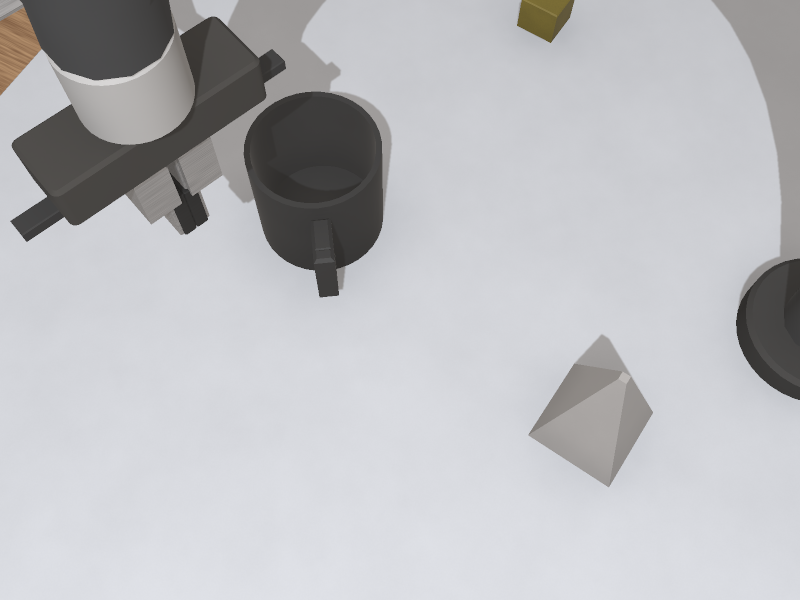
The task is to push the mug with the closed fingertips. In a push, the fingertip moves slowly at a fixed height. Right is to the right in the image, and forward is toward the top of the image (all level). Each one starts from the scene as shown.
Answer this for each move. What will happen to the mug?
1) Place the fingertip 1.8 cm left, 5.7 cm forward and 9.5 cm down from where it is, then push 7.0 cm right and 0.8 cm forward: It slides, and turns counterclockwise by about 20° (seen from above).
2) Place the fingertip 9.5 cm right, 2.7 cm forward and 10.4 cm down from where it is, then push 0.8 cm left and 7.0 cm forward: It slides, and turns counterclockwise by about 45° (seen from above).
